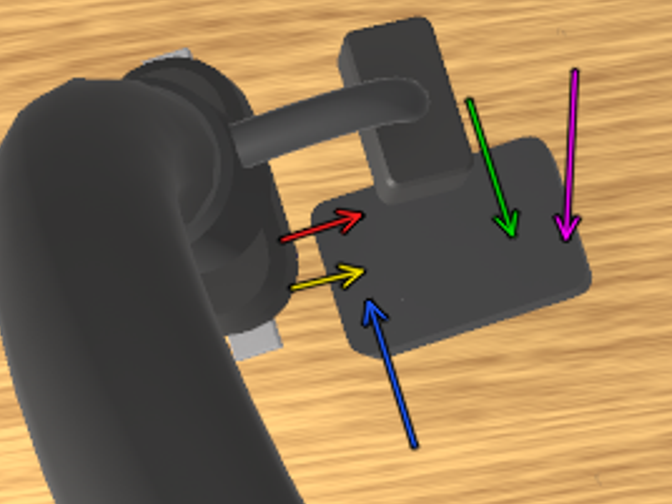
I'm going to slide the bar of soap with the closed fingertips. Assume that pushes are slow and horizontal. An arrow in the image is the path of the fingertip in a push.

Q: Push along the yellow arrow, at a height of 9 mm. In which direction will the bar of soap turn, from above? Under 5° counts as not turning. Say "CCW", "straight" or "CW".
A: straight
